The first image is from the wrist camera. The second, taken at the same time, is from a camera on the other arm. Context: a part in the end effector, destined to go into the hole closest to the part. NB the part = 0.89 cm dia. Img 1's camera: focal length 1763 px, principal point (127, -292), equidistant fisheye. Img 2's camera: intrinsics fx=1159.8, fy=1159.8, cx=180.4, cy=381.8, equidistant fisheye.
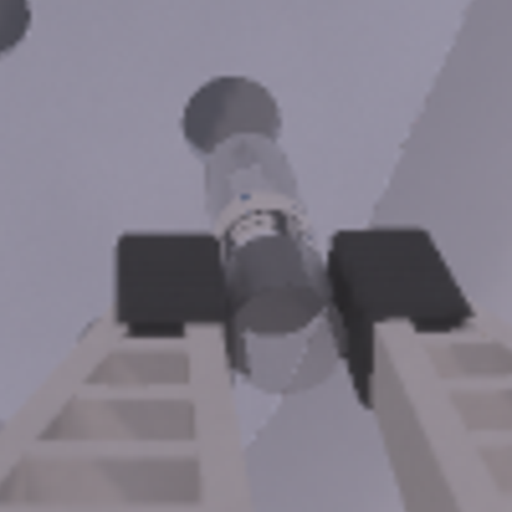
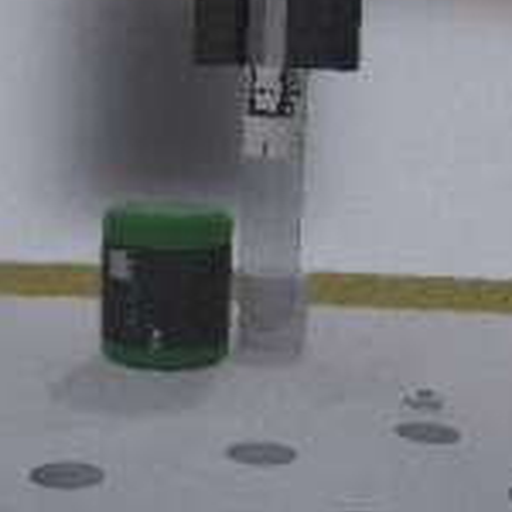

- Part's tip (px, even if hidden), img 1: (245, 165)
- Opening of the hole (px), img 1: (231, 123)
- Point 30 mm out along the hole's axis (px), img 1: (249, 194)
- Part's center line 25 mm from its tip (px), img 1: (262, 236)
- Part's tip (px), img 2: (265, 328)
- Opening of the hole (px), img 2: (261, 453)
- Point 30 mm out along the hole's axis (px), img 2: (271, 260)
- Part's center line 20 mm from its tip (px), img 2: (271, 195)
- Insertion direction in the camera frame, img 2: [-0.03, 0.96, 0.28]
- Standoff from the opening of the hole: 19.7 mm
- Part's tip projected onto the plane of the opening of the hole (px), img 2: (259, 453)
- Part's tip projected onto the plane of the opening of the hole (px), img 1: (234, 121)
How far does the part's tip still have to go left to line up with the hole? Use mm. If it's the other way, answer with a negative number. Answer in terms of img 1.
+0.3
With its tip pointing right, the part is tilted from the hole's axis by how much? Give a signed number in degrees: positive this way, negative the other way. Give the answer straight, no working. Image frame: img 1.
0
